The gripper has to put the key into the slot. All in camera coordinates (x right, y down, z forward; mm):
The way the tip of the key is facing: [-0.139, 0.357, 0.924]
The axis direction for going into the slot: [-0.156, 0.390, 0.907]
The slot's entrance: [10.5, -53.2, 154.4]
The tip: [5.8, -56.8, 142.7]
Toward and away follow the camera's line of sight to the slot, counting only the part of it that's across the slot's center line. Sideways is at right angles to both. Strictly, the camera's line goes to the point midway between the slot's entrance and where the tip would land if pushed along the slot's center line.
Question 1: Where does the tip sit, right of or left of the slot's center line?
Left

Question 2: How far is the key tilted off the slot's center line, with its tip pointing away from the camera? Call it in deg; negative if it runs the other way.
2

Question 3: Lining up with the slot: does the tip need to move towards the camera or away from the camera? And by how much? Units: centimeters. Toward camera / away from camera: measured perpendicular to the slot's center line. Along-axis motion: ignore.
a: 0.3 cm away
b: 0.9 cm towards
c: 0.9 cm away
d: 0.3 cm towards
a

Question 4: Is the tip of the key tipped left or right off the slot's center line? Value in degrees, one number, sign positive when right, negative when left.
0
